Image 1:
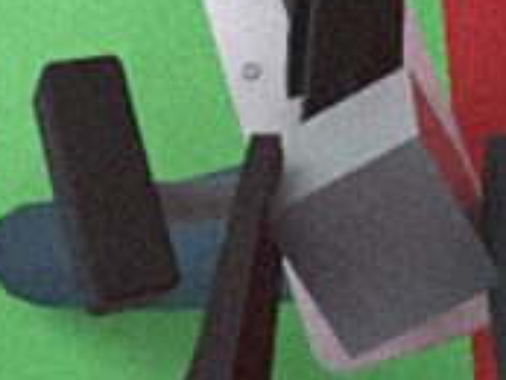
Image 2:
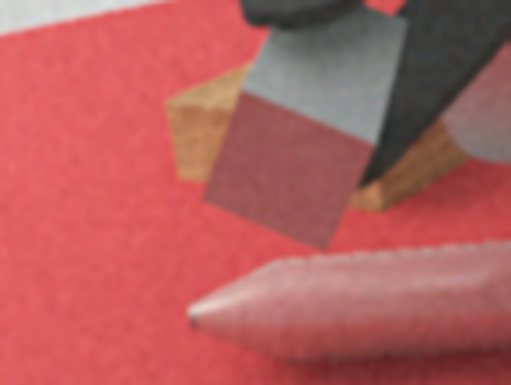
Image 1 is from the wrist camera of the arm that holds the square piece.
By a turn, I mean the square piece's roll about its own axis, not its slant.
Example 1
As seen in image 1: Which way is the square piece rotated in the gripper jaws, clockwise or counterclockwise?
Counterclockwise
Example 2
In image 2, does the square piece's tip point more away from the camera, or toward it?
Toward
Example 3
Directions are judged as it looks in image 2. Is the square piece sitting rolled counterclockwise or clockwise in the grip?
Clockwise
